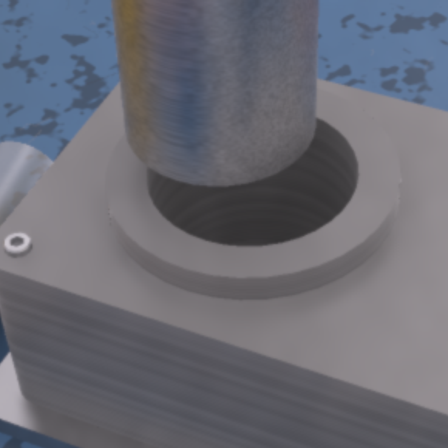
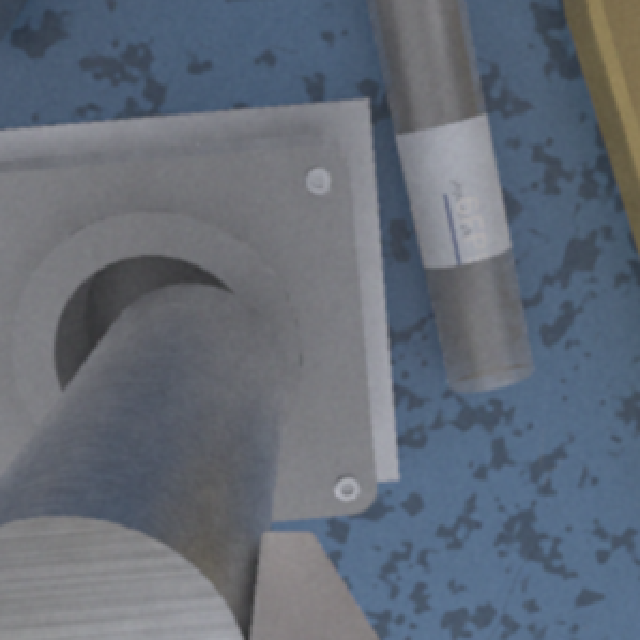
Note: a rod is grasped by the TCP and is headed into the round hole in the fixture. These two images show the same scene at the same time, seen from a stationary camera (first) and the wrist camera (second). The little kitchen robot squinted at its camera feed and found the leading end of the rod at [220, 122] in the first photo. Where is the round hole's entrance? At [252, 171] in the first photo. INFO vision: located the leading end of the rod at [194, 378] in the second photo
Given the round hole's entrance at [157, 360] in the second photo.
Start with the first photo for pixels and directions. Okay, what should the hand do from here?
Shift the rod 4.8 mm right and 5.0 mm to the near side. Then guide it straight in.
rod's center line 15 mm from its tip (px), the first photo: [217, 47]
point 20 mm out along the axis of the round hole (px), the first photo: [247, 75]
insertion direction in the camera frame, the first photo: [0.04, 0.65, 0.76]
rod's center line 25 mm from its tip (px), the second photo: [178, 419]
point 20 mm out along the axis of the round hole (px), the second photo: [143, 387]
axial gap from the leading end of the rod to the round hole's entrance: 6.8 mm
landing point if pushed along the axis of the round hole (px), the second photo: [197, 369]
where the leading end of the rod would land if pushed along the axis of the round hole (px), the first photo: [222, 153]
